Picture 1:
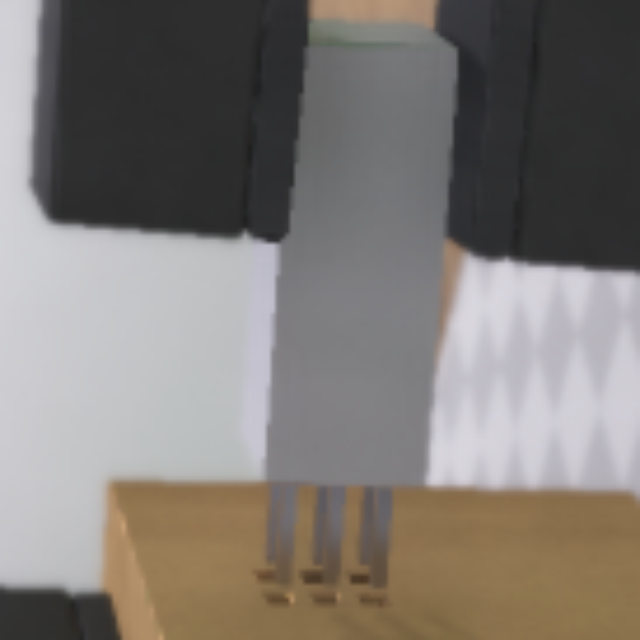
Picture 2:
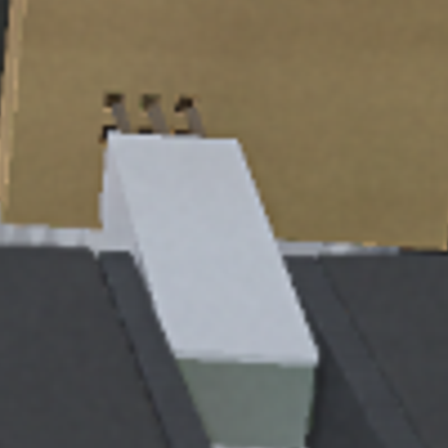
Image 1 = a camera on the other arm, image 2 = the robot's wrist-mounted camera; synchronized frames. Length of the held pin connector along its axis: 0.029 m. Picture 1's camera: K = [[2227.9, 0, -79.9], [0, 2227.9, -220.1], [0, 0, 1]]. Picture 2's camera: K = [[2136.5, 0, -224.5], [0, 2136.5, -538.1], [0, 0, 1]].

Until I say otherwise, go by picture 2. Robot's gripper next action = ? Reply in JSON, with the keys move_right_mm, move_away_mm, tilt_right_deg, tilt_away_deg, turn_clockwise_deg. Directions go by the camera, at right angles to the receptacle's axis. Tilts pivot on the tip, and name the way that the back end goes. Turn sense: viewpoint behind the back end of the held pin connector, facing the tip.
{"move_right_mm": -0.1, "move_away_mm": -0.1, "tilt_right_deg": 0, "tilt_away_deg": 0, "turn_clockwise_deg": 0}
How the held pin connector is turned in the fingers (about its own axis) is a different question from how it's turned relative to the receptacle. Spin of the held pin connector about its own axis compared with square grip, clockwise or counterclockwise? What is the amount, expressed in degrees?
0°
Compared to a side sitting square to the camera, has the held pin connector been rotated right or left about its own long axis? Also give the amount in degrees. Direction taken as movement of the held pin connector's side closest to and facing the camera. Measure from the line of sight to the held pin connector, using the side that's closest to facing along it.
21° right
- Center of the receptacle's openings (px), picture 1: (320, 587)
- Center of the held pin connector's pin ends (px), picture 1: (324, 572)
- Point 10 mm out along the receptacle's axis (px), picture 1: (332, 406)
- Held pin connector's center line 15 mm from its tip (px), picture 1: (342, 299)
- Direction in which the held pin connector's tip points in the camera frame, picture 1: [-0.05, 0.99, 0.10]
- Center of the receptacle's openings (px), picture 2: (148, 120)
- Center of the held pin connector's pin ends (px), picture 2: (152, 127)
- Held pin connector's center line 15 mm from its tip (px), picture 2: (191, 253)
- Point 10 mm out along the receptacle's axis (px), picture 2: (173, 201)
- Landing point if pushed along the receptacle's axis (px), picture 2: (150, 121)
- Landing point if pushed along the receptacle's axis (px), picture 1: (323, 587)
